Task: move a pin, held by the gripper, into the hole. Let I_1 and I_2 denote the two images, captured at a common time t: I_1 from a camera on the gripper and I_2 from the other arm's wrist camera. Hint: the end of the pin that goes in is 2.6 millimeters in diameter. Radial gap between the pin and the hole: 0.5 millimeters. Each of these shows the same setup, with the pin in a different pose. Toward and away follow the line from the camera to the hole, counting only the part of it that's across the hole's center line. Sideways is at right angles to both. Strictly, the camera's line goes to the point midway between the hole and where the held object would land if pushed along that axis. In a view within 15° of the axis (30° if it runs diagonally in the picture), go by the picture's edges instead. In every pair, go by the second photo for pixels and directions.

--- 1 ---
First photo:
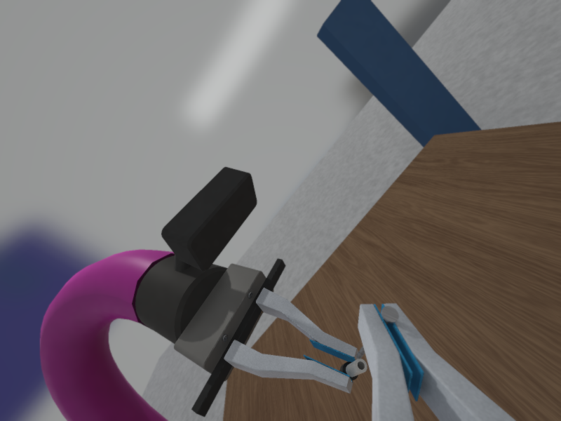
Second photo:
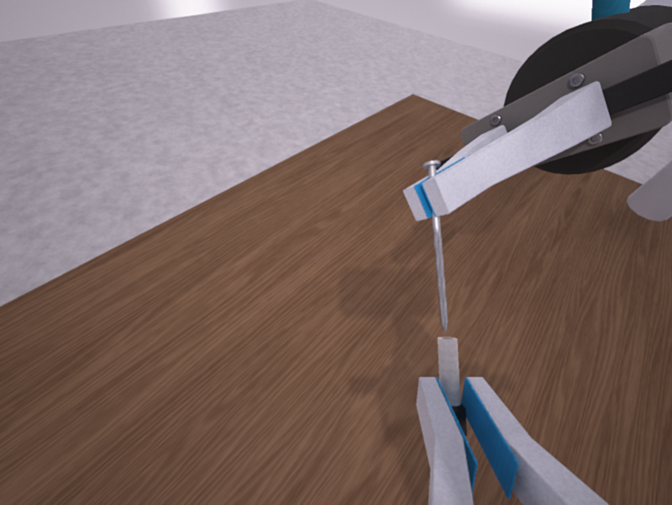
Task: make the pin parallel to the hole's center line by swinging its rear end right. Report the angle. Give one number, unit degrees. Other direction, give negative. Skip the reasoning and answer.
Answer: 2
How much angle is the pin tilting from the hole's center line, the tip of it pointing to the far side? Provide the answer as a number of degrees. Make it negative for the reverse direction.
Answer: 6
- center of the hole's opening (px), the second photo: [447, 338]

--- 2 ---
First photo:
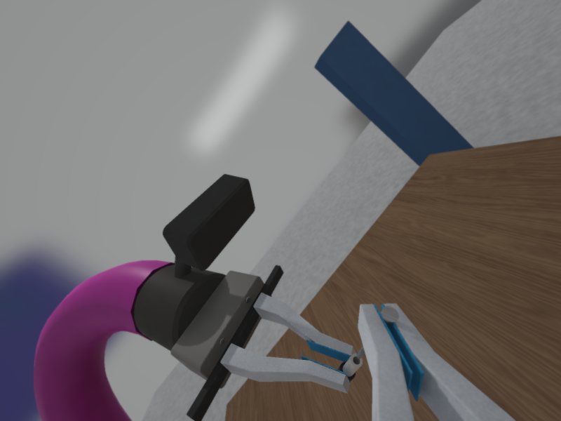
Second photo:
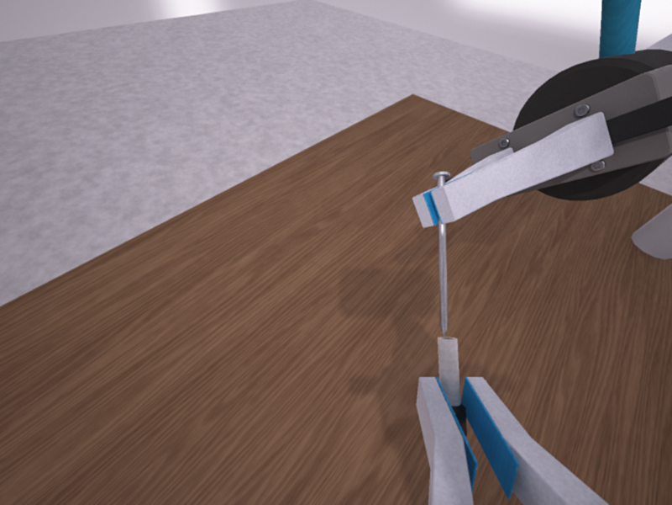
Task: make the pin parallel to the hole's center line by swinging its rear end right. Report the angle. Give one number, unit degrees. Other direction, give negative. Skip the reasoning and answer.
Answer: -1
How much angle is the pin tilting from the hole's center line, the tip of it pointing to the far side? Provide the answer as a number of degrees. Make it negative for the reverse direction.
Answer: 1
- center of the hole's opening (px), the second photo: [447, 338]

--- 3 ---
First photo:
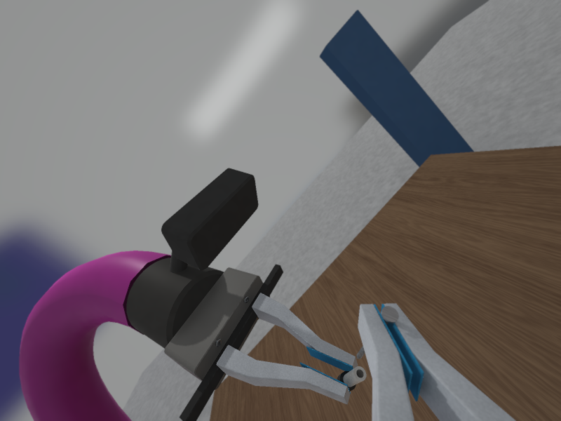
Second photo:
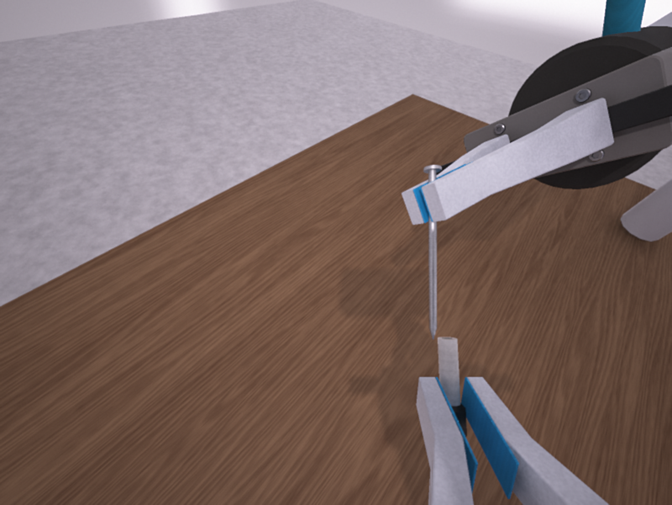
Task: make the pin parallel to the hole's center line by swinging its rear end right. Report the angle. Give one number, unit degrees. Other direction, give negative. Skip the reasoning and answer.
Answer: -2
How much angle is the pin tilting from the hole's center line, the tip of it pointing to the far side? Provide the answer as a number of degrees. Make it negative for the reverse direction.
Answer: 5
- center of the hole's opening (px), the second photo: [447, 338]
